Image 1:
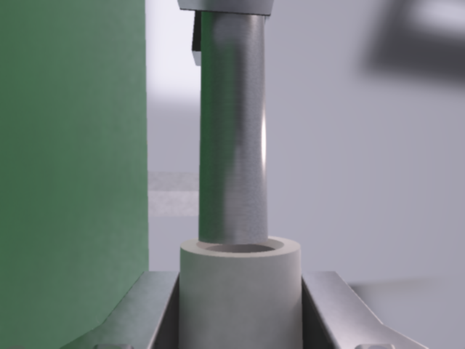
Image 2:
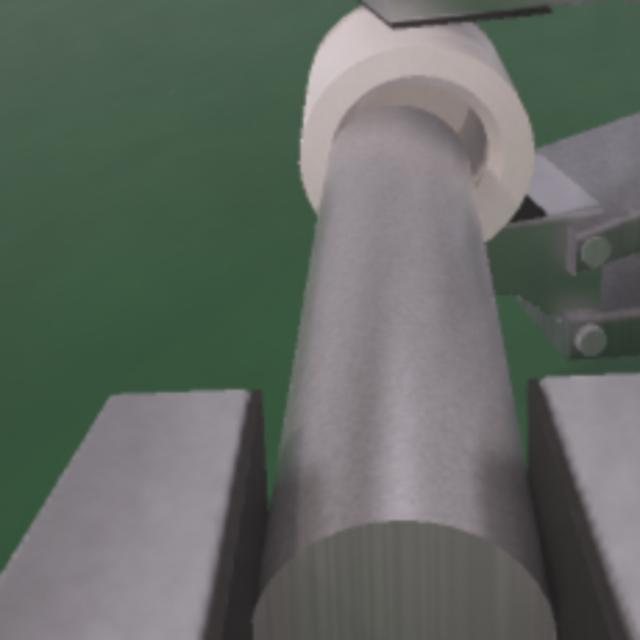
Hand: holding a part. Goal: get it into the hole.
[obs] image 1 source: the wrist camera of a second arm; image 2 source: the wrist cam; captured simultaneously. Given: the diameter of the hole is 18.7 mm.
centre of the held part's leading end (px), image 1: (233, 239)
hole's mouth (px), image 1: (239, 243)
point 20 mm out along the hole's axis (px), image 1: (239, 165)
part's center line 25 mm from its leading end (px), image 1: (233, 146)
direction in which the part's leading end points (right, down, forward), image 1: [0.00, 0.99, -0.12]
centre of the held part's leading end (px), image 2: (398, 173)
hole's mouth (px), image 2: (417, 158)
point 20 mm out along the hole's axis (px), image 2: (429, 230)
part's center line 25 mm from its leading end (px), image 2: (399, 272)
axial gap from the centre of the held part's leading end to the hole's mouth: 0.5 mm
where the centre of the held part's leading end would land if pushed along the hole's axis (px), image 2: (397, 171)
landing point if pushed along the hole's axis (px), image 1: (233, 241)
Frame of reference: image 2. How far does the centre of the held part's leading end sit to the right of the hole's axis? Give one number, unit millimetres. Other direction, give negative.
-2.7
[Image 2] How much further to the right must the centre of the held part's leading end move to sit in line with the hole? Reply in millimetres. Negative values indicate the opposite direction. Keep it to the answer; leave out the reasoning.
2.7
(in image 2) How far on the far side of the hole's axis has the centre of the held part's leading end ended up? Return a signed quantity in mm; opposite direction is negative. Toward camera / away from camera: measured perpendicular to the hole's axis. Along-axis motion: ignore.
1.4
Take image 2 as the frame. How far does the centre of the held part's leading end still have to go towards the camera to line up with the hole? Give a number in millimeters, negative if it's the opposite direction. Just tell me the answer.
1.4
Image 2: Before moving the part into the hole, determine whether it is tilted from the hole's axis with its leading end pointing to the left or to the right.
right
